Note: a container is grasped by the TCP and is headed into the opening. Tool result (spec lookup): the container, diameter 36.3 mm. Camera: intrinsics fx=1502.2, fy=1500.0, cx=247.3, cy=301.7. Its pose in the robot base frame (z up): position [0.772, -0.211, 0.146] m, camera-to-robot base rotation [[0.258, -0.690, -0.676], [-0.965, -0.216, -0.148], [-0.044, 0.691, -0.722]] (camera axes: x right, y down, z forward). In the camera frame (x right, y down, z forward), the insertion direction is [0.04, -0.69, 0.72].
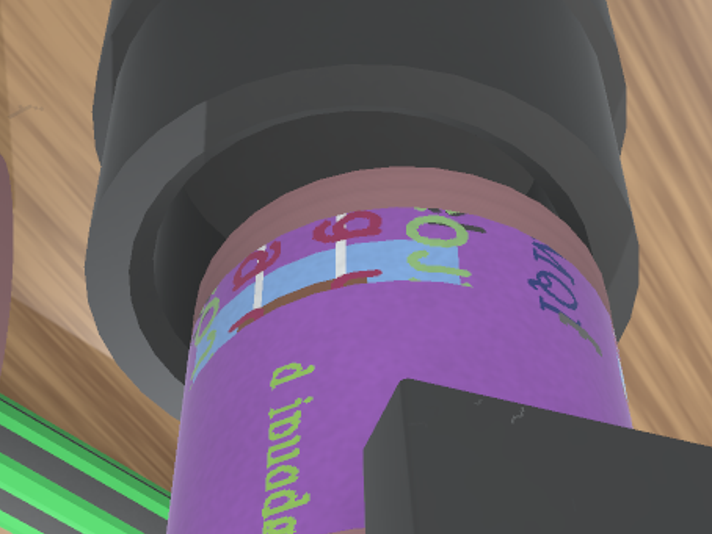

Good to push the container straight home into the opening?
Not yet. Shift the container 3.5 mm left and 1.4 mm closer to the camera. Then guide it straight in.
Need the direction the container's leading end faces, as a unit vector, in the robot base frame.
[-0.03, -0.02, -1.00]
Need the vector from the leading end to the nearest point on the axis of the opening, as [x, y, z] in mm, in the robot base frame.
[0.2, 3.8, 0.0]
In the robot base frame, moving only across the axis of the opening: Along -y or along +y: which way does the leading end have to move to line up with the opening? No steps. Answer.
+y
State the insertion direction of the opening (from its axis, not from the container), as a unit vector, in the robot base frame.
[0.00, 0.00, -1.00]
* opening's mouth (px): (358, 292)
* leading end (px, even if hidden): (399, 316)
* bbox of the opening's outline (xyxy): [152, 126, 570, 429]
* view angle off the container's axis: 42°
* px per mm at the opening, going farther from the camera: 8.1
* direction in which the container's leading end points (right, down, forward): [0.06, -0.67, 0.74]
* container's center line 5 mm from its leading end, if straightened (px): (400, 357)
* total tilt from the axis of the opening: 2°
